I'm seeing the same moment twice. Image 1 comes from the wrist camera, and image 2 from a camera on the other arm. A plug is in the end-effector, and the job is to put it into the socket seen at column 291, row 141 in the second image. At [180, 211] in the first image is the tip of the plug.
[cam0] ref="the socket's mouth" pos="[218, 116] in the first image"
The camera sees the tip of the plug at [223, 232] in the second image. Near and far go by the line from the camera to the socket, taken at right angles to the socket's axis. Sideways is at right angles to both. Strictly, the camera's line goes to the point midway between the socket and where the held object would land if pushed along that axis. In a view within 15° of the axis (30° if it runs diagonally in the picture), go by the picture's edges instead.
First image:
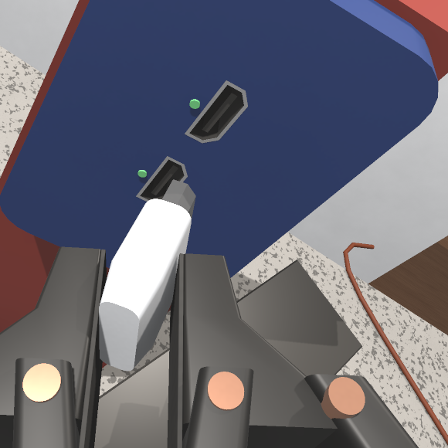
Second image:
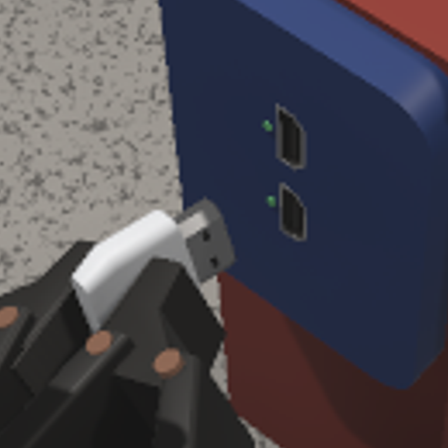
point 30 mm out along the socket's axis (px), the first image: [198, 237]
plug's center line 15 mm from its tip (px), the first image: [151, 270]
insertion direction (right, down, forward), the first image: [0.17, -0.70, 0.69]
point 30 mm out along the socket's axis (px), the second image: [179, 246]
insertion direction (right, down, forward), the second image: [0.63, -0.61, 0.48]
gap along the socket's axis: 19 mm
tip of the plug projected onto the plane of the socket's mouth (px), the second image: [290, 168]
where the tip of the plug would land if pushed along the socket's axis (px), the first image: [195, 142]
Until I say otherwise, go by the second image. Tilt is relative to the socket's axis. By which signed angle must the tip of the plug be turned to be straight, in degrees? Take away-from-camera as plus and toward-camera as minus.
+4°
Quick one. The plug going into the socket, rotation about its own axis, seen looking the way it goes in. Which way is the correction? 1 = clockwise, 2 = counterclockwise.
1
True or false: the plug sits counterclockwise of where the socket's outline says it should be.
True.
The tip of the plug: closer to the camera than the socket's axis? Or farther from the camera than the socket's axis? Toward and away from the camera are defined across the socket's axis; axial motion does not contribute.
farther
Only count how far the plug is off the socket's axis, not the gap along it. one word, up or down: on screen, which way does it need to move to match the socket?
up
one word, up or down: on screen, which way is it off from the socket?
down
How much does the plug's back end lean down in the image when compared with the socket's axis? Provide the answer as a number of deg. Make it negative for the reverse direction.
-12
